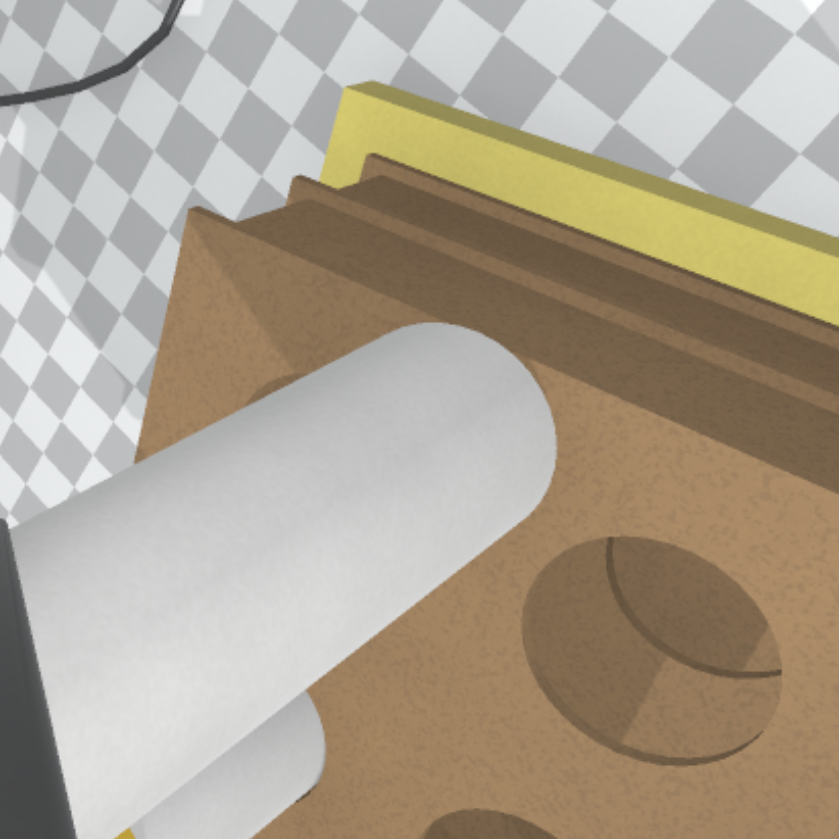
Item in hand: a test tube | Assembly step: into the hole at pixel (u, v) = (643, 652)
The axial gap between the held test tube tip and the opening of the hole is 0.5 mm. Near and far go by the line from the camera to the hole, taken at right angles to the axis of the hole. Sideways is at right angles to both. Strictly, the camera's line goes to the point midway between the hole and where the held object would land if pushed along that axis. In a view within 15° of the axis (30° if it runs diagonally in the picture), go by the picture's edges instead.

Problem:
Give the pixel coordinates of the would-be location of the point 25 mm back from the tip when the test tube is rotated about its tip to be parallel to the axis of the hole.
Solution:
[334, 497]
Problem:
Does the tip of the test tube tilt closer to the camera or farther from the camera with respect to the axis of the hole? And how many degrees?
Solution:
1 degree closer
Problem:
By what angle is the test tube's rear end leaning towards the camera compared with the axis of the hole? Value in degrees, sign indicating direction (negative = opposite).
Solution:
-1
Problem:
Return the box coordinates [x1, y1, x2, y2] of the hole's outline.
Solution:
[521, 537, 782, 766]
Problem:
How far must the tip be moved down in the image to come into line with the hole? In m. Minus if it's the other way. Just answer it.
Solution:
0.0334
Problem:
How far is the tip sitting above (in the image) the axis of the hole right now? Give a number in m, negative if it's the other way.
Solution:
0.0334
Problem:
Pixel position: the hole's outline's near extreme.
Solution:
[743, 589]
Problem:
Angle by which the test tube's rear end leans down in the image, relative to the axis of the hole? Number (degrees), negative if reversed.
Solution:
1
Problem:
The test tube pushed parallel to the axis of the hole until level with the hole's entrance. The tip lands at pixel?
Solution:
[448, 429]
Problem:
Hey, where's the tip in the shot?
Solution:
[446, 430]
